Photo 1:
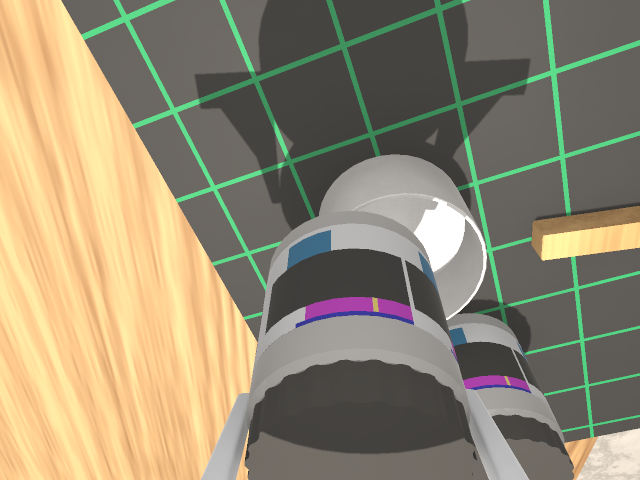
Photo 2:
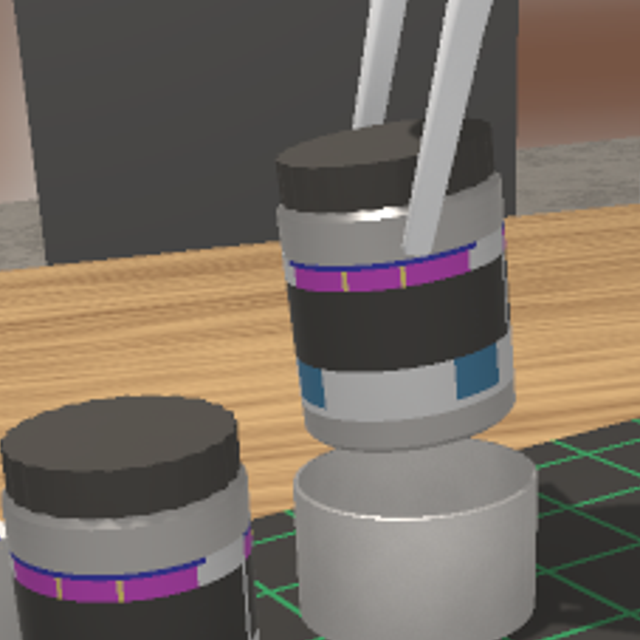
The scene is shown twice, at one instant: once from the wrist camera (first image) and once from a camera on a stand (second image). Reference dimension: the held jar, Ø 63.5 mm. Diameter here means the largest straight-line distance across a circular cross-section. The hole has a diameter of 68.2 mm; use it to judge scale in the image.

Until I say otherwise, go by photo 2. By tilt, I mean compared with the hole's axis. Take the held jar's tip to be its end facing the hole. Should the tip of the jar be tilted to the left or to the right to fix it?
The tip should be tilted to the left.
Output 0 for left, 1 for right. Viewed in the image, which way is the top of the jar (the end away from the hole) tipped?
0
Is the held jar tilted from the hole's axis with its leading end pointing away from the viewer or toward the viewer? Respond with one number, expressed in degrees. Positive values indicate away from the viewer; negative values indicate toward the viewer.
1.2
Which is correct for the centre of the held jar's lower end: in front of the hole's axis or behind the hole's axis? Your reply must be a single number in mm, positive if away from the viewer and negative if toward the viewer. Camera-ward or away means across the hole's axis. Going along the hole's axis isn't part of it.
22
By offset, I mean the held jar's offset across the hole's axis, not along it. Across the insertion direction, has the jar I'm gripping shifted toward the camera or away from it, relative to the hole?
It has shifted away from the camera.
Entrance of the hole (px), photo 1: (400, 270)
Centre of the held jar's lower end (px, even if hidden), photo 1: (349, 276)
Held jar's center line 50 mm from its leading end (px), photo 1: (354, 378)
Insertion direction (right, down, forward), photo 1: [0.02, -0.52, 0.85]
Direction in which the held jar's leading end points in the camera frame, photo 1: [0.02, -0.59, 0.81]
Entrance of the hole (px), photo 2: (413, 474)
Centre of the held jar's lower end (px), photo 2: (409, 416)
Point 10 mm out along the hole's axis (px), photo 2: (413, 441)
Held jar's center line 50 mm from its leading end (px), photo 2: (393, 250)
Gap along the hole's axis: 10 mm
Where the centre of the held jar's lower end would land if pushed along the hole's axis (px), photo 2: (410, 449)
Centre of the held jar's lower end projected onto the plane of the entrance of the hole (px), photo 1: (348, 261)
